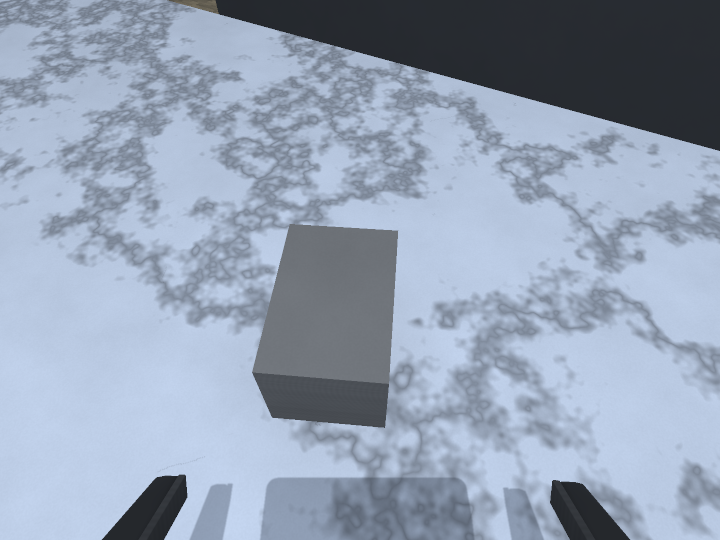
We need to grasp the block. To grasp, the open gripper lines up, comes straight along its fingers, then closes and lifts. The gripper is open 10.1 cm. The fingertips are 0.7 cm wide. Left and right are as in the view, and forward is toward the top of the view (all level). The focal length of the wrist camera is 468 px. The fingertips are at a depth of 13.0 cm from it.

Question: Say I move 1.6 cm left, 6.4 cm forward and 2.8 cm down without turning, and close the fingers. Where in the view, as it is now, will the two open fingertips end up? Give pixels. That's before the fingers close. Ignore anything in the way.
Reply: (204, 335) and (451, 337)

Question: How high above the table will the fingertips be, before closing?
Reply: 2.6 cm

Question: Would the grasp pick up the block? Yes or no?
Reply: Yes
